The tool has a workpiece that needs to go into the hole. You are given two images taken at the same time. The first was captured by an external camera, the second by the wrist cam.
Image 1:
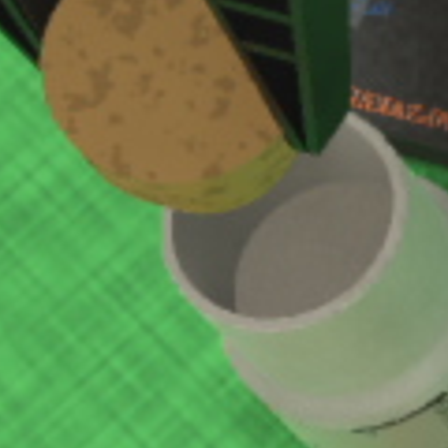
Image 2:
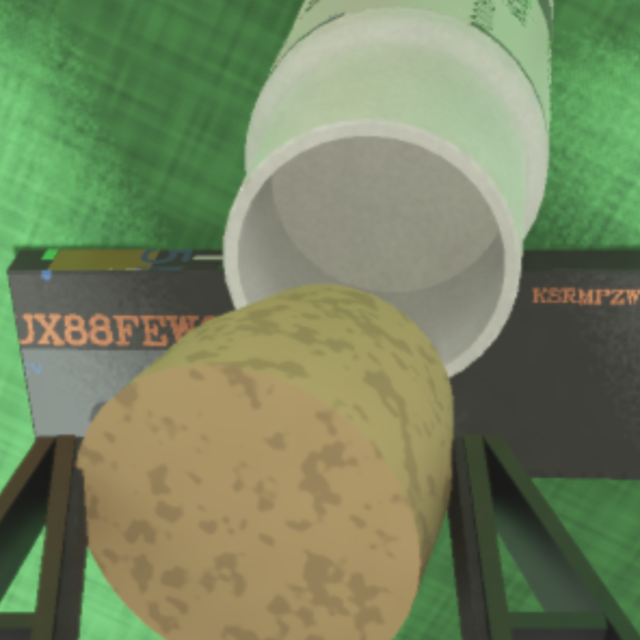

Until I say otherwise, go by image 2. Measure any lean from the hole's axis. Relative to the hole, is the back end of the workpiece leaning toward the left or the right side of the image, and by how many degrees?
Toward the left side, 12 degrees
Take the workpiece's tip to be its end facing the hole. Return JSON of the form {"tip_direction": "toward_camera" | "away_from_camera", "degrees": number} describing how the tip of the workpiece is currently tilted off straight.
{"tip_direction": "toward_camera", "degrees": 2}
